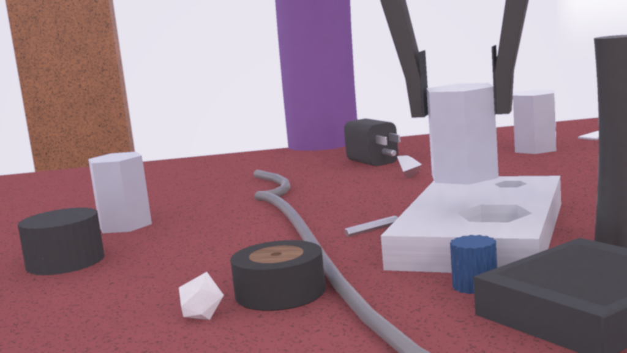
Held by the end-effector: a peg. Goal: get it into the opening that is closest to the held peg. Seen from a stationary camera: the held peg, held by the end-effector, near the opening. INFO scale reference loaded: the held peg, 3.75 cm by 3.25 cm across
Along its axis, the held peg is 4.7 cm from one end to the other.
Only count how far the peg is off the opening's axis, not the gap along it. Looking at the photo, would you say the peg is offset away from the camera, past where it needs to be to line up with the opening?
Yes

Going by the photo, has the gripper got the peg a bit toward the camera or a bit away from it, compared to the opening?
A bit away from the camera, 6 mm.

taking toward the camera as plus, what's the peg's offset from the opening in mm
-6 mm

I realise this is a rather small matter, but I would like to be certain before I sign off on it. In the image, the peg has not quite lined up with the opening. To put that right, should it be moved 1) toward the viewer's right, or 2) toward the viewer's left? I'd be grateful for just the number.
1

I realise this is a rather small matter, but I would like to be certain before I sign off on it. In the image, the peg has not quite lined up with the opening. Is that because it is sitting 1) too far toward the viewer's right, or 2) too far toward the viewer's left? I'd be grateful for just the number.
2
